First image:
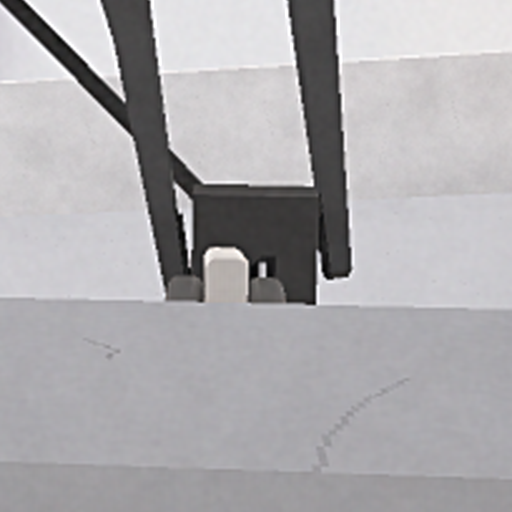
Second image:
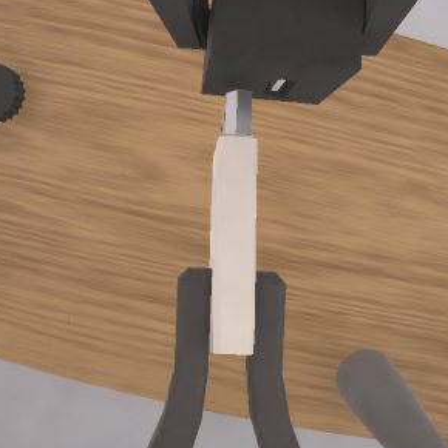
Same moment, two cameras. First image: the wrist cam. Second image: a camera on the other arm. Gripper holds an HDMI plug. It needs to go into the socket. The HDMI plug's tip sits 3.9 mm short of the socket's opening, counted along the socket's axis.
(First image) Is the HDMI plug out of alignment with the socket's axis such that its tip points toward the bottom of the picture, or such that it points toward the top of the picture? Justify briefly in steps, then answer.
Tip at (221, 288)
30 mm back along its center line: (224, 300)
If it were straight, that would be at (220, 329)
The difference has a component of 29.1 px toward the top of the picture
At about 5.72 px/mm, that's 29.1 / 5.72 = 5.1 mm
Its back end leans asin(5.1 / 30) = 10° that way, so its tip points toward the bottom of the picture
Answer: Down
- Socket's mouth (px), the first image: (262, 291)
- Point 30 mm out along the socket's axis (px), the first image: (268, 332)
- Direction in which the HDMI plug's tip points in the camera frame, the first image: [0.05, 0.02, 1.00]
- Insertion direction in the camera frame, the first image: [0.07, -0.15, 0.99]
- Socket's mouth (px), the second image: (278, 88)
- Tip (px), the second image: (235, 102)
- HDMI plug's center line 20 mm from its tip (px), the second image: (232, 205)
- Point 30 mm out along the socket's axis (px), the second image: (269, 241)
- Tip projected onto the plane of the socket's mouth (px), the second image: (237, 82)
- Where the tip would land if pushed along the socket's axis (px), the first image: (222, 283)
